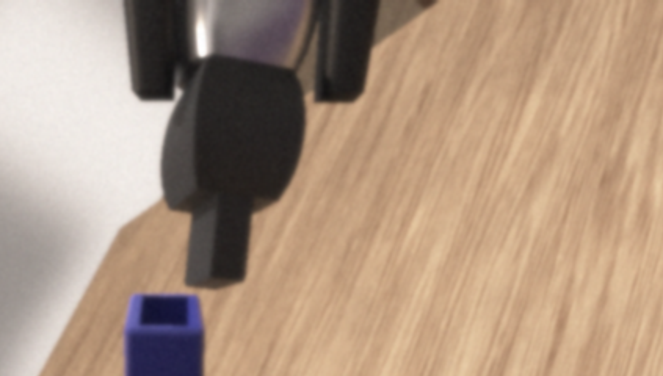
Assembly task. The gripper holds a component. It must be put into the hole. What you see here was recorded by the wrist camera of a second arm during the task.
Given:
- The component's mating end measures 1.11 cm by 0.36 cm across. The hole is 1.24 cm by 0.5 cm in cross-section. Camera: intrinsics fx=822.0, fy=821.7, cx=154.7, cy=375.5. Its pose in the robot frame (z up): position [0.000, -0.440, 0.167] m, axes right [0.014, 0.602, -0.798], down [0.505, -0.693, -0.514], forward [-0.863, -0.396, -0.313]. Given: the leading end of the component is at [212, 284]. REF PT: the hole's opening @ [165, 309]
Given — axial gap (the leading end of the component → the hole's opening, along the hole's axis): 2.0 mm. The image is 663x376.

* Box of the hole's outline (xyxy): [138, 295, 191, 326]
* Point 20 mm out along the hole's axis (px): [167, 100]
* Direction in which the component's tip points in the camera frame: [-0.10, 0.99, 0.00]
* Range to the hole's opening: 8.3 cm
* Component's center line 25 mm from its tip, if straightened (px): [220, 22]
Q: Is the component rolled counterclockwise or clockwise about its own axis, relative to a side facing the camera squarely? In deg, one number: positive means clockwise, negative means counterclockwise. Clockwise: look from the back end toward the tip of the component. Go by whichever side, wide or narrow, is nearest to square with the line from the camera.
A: -15
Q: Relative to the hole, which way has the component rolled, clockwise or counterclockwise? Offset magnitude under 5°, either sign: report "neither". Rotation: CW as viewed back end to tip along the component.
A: Counterclockwise
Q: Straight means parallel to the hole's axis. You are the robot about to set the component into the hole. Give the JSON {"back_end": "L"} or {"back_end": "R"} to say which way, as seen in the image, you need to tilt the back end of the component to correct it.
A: {"back_end": "L"}
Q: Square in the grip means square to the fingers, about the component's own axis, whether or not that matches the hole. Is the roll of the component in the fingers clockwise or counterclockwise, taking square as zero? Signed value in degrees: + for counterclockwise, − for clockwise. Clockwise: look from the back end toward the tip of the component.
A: 13
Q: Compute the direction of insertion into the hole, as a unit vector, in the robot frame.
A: [0.20, -0.79, -0.58]
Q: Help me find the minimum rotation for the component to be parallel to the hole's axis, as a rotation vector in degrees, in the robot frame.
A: [6, 12, -14]
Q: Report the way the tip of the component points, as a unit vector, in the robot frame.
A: [0.50, -0.75, -0.43]
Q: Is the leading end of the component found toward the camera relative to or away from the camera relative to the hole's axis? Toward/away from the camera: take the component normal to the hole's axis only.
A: Away
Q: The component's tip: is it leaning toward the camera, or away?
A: toward
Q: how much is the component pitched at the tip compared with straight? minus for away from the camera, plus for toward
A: +19°
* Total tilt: 19°
